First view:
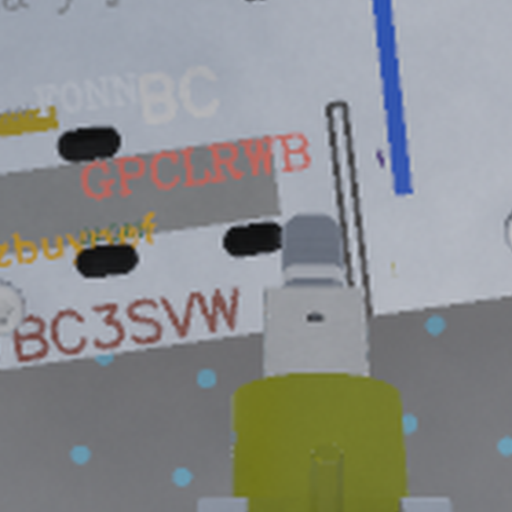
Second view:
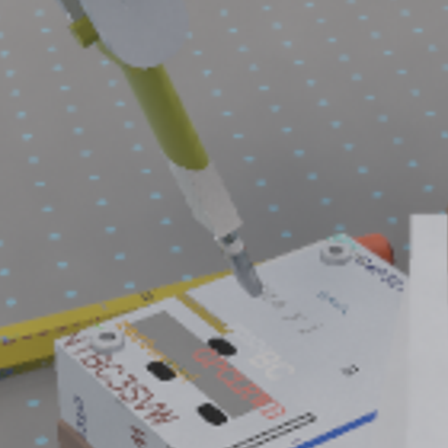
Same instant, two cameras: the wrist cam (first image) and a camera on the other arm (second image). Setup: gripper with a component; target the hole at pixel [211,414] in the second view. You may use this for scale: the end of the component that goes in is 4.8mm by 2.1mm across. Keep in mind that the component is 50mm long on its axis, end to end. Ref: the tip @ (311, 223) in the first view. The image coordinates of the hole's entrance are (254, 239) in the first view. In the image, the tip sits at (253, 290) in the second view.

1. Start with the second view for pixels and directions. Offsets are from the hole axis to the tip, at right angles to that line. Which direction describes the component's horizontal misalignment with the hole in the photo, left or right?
Right
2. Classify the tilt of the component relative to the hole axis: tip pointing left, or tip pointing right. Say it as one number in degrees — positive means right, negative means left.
20
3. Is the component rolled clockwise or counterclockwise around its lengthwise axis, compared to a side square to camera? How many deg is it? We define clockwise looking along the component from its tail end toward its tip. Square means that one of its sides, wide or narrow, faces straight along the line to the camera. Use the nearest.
Hard to tell from this view: probably between 2° clockwise and 34° counterclockwise. A closer look or another angle would help.
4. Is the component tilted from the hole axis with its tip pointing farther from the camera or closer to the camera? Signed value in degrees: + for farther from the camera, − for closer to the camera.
6
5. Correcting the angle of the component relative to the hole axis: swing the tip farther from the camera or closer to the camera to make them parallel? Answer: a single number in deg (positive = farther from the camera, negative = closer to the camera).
-6
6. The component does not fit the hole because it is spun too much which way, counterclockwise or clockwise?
clockwise
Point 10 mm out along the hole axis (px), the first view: (262, 262)
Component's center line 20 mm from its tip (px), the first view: (316, 370)
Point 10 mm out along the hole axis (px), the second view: (209, 352)
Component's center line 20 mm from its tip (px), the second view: (193, 171)
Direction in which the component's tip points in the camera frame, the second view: [0.31, 0.75, 0.58]
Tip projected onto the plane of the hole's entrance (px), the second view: (256, 415)
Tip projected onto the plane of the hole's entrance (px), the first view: (290, 180)
